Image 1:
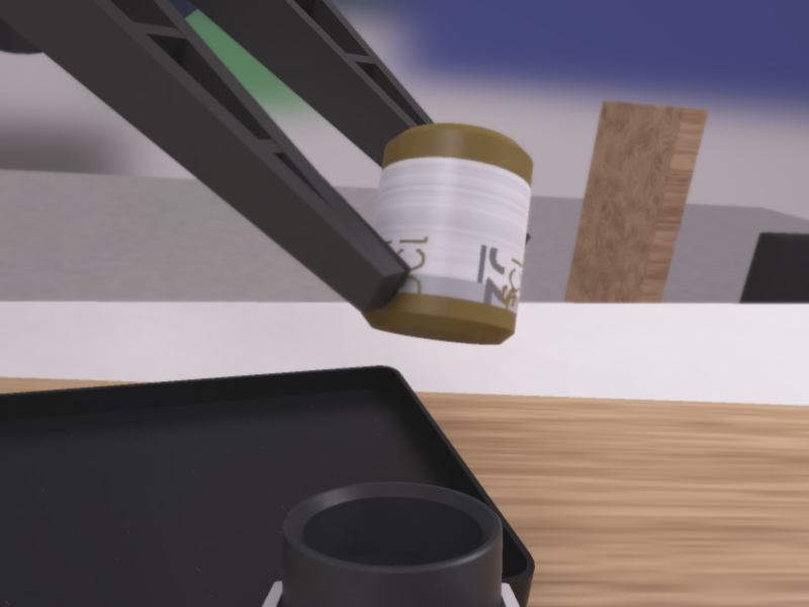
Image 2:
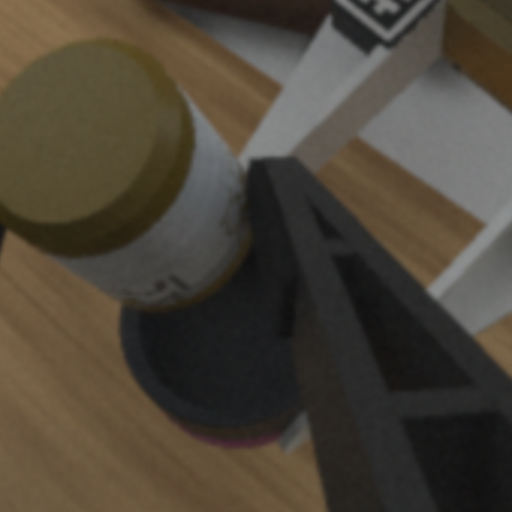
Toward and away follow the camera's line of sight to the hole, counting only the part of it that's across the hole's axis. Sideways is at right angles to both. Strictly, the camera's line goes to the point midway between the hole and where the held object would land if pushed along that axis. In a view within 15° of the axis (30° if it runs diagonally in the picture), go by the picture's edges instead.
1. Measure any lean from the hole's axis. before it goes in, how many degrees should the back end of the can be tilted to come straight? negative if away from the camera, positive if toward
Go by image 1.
+10°
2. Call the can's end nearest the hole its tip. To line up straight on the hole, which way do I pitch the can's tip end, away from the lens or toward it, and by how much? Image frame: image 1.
Away from the lens, 10°
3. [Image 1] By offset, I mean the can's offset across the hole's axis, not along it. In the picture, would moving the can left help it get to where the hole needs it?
Yes
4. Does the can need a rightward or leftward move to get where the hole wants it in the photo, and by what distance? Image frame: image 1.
Leftward, 6.9 mm
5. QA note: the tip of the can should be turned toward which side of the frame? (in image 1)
Right
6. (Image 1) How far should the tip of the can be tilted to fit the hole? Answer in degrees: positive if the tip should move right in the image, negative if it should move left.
+7°
